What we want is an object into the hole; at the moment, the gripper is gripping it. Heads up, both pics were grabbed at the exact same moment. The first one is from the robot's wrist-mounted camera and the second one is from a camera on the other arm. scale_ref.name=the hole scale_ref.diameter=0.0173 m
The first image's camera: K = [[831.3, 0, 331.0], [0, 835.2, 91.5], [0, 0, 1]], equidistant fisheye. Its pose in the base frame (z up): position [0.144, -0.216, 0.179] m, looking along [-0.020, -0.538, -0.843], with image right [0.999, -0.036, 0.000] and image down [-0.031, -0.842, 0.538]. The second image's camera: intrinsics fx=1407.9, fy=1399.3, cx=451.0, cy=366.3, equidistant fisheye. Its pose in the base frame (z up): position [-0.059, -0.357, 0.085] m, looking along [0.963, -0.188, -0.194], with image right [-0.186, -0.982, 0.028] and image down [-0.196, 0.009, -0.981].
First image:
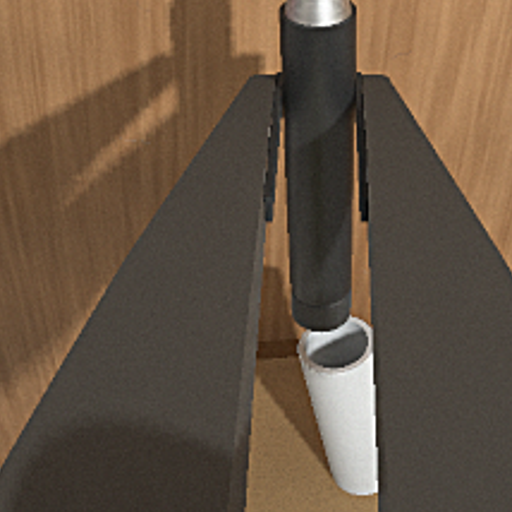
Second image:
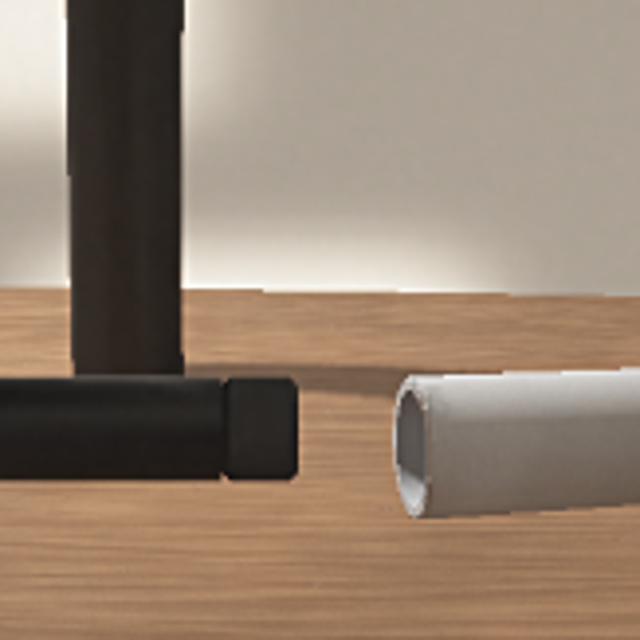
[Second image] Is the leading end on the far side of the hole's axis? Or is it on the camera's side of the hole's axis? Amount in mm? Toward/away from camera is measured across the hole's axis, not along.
2 mm to the camera's side

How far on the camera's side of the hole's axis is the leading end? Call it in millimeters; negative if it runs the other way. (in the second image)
2
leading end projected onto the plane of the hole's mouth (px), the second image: (414, 424)
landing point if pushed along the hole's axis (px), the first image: (331, 355)
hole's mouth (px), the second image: (410, 448)
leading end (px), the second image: (296, 429)
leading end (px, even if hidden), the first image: (321, 312)
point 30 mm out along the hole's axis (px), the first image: (319, 265)

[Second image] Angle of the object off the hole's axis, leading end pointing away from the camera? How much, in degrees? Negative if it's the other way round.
-7.9

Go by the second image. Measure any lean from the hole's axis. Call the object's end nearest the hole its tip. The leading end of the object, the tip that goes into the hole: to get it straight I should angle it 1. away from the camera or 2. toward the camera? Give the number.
1

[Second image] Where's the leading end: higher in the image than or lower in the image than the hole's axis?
higher

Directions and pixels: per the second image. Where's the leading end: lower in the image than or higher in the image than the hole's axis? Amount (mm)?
4 mm higher
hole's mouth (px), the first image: (336, 343)

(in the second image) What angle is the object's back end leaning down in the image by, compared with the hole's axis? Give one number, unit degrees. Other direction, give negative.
-2.2

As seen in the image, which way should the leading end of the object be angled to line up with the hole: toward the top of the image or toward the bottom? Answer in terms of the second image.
top
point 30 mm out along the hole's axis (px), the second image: (208, 457)
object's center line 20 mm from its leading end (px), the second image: (157, 429)
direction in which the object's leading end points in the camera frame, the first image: [0.00, 0.84, 0.54]
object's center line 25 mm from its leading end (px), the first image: (320, 240)

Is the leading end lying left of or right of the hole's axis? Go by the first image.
left

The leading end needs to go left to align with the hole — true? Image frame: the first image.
no

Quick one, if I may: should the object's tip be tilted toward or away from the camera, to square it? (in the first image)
Toward

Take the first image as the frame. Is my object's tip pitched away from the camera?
Yes.
